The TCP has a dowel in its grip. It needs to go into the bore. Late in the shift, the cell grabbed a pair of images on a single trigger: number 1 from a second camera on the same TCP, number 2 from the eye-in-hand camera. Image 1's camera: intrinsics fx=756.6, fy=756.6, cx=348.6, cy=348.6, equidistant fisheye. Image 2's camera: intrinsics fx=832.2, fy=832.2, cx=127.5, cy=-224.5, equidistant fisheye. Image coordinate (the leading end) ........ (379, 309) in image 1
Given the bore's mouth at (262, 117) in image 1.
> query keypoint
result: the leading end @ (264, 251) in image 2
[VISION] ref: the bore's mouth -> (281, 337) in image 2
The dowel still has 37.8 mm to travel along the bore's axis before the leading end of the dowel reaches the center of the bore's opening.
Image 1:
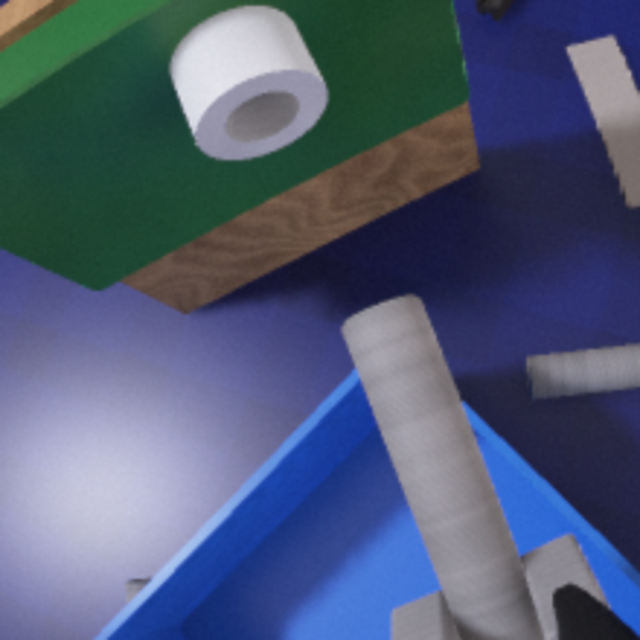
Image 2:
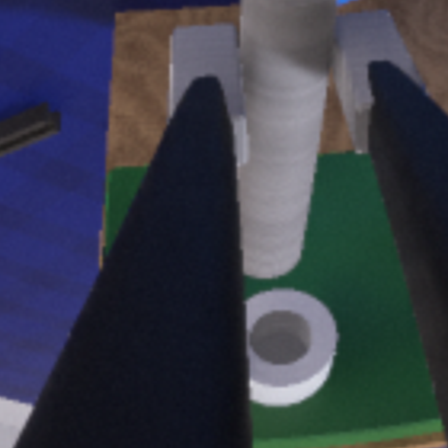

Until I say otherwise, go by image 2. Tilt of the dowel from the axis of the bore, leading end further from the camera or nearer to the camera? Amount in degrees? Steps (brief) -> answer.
Leading end at (264, 251)
50 mm back along its center line: (286, 43)
If it were straight, that would be at (267, 84)
The difference has a component of 43.2 px further from the camera
At about 5.73 px/mm, that's 43.2 / 5.73 = 7.5 mm
Its rear end leans asin(7.5 / 50) = 9° that way, so its leading end points nearer to the camera
Answer: 9° nearer
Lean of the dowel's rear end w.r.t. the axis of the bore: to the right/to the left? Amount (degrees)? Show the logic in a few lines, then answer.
Leading end at (264, 251)
50 mm back along its center line: (286, 43)
If it were straight, that would be at (267, 84)
The difference has a component of 17.0 px to the right
At about 7.48 px/mm, that's 17.0 / 7.48 = 2.3 mm
Its rear end leans asin(2.3 / 50) = 3° that way, so its leading end points to the left
Answer: 3° right
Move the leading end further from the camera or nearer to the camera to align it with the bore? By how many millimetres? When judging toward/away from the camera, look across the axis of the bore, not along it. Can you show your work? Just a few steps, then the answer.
Image 2: leading end at (264, 251), bore at (281, 337)
Image 1: leading end at (379, 309), bore at (262, 117)
Let g be the gap along the axis, d the offset away from image 2's camera, and s the offset to the right in image 2
s ≈ -4.3 mm
In image 2 it looks 15.5 mm out along the axis: 0.35 g + 0.94 d + 0.03 s = 15.5
In image 1 it looks 33.1 mm out along the axis: 0.84 g + 0.55 d = 33.1
Solving: g = 37.7 mm, d = 2.6 mm
Answer: 2.6 mm nearer
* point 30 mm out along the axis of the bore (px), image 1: (331, 271)
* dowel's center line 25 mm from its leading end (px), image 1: (439, 465)
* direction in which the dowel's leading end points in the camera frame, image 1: [-0.36, -0.93, 0.10]
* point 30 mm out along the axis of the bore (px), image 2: (286, 282)
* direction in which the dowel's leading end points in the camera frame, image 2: [0.04, 0.92, 0.38]
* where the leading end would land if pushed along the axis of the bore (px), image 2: (261, 325)
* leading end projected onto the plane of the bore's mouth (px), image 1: (289, 114)
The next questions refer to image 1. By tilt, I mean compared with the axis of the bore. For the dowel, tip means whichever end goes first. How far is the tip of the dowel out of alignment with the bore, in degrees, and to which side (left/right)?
3 degrees, right
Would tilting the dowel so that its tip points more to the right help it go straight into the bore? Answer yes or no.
no
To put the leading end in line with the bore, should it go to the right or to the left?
left
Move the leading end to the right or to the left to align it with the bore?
left
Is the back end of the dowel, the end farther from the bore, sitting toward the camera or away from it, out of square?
Away from it
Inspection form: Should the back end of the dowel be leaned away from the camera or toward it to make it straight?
The back end should be leaned 9° toward the camera.
